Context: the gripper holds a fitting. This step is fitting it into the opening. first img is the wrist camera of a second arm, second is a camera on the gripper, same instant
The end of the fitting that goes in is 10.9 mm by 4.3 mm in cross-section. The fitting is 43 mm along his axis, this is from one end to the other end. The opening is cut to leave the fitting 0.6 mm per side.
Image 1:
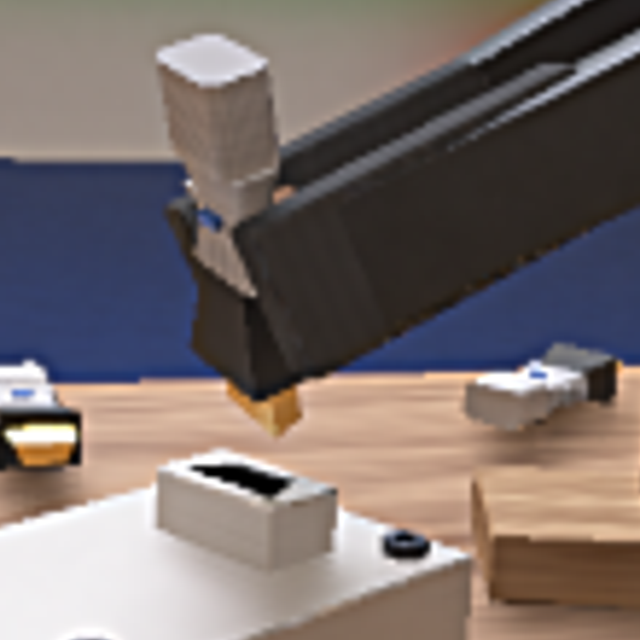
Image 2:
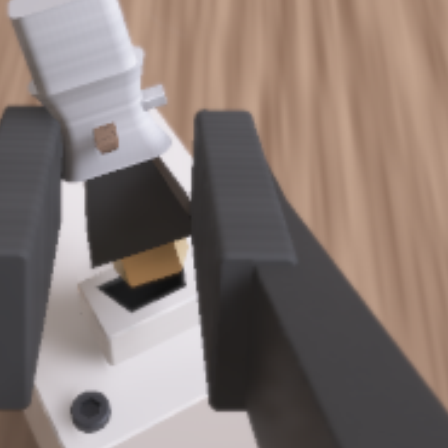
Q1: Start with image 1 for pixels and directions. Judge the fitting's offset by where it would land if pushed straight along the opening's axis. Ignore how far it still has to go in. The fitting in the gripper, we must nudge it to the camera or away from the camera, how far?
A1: To the camera, 2.1 mm.
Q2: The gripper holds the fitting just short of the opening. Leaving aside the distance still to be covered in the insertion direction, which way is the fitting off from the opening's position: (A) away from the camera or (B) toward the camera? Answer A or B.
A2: A
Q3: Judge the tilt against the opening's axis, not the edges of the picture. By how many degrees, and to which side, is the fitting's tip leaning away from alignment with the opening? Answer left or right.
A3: 10 degrees, right
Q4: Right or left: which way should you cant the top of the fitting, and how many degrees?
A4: Right, 10 degrees
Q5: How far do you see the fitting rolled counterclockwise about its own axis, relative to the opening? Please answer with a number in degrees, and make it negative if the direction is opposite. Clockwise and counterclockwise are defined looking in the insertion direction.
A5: -16
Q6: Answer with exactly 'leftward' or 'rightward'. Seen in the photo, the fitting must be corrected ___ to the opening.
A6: leftward
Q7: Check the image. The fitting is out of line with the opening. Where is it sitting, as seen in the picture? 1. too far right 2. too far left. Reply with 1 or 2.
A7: 1
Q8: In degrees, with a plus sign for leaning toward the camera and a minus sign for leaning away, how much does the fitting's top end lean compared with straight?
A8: +18°
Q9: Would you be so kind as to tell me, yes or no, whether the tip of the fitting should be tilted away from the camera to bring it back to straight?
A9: No
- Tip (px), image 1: [269, 412]
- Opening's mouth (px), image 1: [246, 477]
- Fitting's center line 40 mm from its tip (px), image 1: [215, 89]
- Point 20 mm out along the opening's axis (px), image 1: [255, 301]
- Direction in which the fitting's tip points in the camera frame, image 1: [0.12, 0.90, 0.41]
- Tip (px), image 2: [155, 270]
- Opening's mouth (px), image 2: [148, 283]
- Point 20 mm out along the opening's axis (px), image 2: [140, 194]
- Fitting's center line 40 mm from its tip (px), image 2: [67, 18]
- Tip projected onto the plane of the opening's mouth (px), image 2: [157, 298]
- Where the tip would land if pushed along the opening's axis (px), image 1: [266, 472]
